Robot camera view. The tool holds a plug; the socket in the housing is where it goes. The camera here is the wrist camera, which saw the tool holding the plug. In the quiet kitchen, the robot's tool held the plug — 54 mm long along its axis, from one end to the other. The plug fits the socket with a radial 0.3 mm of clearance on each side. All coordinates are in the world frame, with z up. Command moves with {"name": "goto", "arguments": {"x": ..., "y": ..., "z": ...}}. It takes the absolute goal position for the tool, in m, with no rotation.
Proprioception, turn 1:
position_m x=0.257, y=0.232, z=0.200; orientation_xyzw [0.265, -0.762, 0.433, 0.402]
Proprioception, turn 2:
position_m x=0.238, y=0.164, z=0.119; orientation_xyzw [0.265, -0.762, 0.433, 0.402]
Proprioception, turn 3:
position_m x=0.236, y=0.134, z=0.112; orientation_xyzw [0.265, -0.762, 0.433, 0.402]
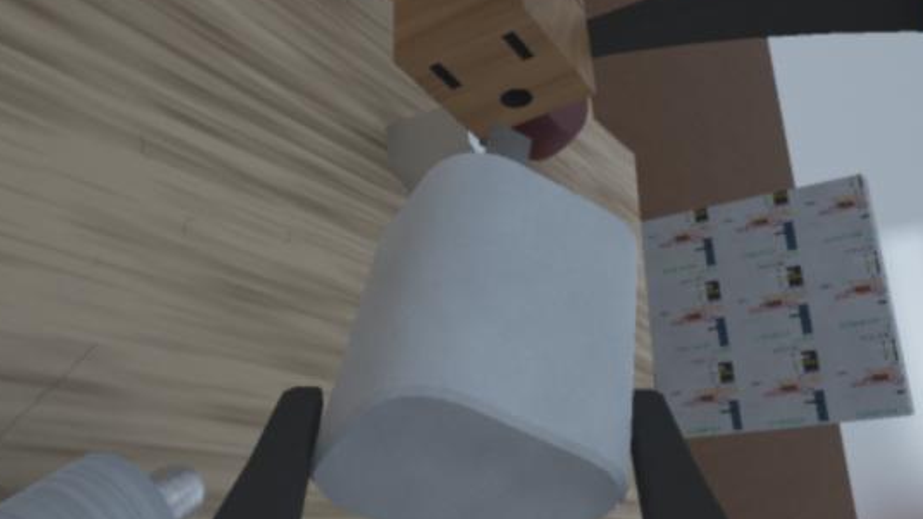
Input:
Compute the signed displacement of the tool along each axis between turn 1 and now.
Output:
x=-0.021, y=-0.098, z=-0.088

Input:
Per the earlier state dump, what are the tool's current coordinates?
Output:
x=0.236, y=0.134, z=0.112
